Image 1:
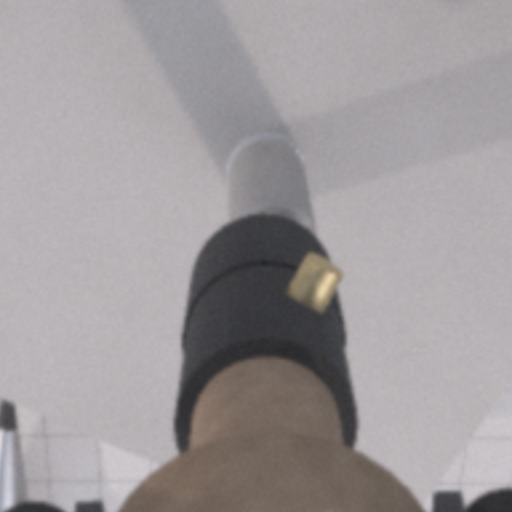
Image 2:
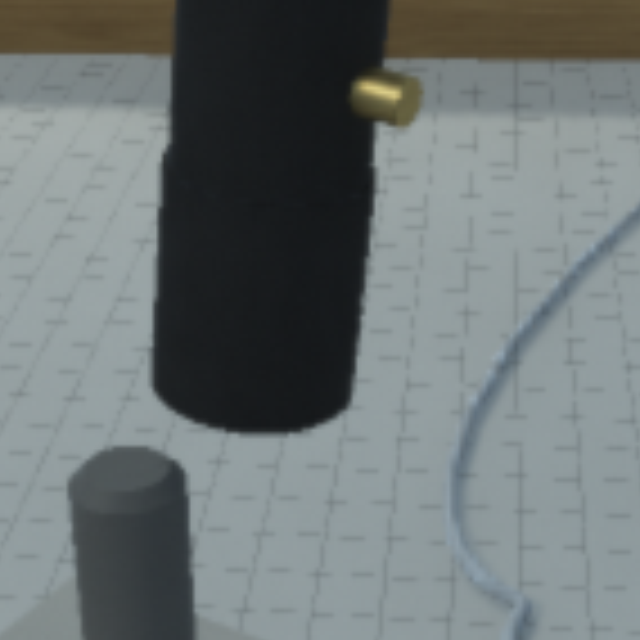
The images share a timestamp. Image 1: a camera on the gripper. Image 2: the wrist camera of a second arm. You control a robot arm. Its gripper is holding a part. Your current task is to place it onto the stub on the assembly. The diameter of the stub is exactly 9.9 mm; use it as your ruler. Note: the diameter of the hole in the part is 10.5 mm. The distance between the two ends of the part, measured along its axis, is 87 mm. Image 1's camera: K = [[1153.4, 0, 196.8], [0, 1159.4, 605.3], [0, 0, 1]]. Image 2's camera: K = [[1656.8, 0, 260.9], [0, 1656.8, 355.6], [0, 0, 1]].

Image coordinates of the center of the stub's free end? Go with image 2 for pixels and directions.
(126, 467)
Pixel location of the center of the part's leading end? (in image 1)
(262, 287)
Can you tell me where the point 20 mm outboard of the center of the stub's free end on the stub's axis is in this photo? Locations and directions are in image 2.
(108, 244)
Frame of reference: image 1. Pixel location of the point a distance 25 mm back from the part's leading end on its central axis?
(264, 364)
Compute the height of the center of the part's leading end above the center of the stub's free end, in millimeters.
6.3
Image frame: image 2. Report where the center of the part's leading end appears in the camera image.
(251, 386)
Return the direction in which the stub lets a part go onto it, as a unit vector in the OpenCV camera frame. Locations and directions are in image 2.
[0.03, 0.88, 0.47]
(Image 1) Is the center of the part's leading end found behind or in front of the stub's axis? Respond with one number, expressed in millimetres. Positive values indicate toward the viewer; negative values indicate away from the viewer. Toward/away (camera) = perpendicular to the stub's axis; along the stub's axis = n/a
+10.5
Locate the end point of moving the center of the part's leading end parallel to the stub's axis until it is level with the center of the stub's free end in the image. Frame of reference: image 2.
(254, 452)
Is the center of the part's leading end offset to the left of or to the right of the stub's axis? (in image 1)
Left
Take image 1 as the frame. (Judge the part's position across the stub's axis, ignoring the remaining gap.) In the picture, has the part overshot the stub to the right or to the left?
It has overshot to the left.
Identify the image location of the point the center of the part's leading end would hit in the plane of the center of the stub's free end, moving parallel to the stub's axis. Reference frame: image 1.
(260, 266)
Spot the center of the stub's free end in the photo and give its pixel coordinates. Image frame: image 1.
(284, 347)
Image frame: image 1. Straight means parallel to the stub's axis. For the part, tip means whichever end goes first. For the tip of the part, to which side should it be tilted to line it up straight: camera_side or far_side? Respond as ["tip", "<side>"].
["tip", "camera_side"]
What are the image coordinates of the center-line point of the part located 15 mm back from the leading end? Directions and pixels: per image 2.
(265, 215)
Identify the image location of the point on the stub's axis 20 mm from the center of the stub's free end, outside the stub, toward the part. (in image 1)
(292, 425)
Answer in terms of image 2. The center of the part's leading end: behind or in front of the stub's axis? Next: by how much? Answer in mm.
1.2 mm behind
